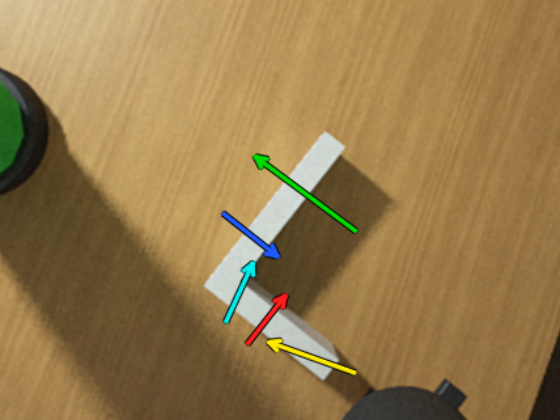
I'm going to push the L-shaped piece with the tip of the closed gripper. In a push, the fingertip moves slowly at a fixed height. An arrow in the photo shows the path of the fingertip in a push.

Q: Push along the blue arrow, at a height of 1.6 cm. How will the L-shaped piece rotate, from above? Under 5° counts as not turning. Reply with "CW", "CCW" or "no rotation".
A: no rotation
